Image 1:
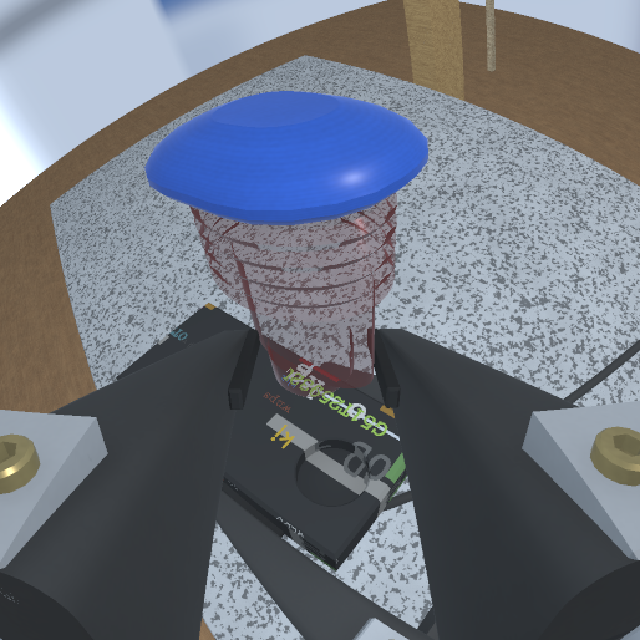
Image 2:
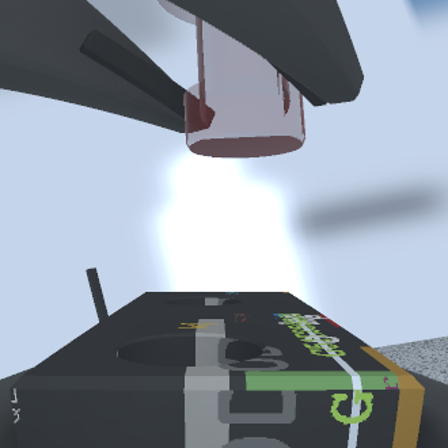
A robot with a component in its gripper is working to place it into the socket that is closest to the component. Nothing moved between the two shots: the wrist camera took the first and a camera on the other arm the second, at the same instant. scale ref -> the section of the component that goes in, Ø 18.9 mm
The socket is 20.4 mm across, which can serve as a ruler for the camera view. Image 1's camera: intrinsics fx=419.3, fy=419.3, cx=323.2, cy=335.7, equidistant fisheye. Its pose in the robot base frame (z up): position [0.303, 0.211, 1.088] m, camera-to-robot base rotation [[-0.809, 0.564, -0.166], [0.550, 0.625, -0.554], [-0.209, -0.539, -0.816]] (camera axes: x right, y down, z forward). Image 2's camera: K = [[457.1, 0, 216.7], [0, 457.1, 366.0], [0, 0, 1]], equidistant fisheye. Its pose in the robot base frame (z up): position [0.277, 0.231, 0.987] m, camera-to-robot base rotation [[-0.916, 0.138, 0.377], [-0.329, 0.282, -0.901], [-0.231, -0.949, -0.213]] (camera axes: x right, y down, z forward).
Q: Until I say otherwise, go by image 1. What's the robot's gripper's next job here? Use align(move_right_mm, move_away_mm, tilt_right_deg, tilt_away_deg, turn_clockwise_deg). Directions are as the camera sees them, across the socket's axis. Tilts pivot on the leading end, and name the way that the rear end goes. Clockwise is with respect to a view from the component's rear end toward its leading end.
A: align(2.7, -13.5, 2, 2, 0)
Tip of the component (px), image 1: (313, 364)
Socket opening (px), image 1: (332, 470)
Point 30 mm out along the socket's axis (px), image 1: (329, 412)
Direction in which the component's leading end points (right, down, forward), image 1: [0.08, 0.66, 0.75]
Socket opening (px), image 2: (189, 347)
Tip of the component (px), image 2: (246, 146)
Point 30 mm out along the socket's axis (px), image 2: (188, 130)
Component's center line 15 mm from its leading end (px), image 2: (240, 62)
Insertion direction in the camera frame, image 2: [0.00, 0.97, 0.26]
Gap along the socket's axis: 30.1 mm
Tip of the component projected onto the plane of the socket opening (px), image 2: (245, 332)
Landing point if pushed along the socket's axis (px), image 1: (319, 429)
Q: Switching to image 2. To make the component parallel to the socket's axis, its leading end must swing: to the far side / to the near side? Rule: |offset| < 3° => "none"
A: none
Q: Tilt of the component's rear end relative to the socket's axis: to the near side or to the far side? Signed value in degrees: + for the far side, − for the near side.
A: 1
